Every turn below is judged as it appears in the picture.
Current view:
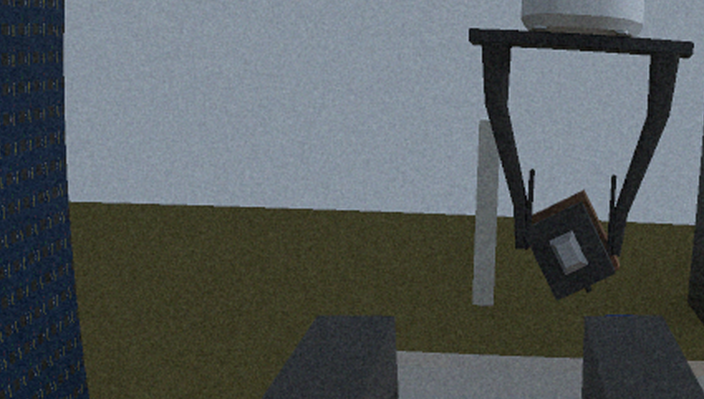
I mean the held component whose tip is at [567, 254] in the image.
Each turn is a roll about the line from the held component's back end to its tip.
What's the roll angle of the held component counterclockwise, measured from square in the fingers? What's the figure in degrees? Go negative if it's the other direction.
+30
